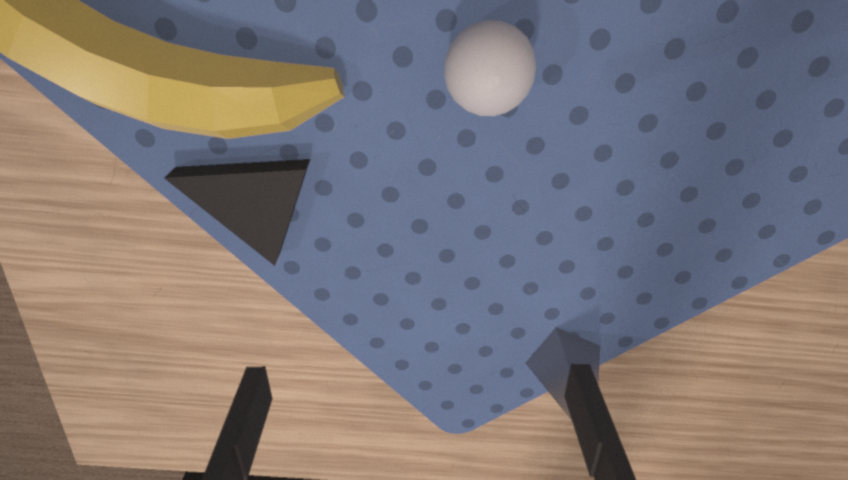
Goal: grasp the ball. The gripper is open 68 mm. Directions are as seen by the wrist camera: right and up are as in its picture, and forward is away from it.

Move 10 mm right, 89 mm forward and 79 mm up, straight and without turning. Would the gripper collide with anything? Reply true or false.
false
